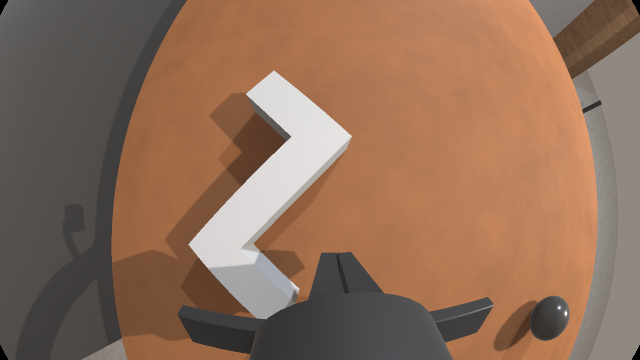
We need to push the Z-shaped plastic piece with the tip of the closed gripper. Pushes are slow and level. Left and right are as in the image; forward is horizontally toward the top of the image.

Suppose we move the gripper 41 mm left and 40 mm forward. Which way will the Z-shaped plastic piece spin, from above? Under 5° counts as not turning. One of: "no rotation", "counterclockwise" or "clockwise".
no rotation

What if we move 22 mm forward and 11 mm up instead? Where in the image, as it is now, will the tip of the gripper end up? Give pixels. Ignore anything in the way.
(337, 220)

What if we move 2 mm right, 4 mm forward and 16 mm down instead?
(336, 248)

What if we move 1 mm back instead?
(335, 262)

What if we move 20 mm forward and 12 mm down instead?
(334, 224)

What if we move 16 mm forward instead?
(335, 230)
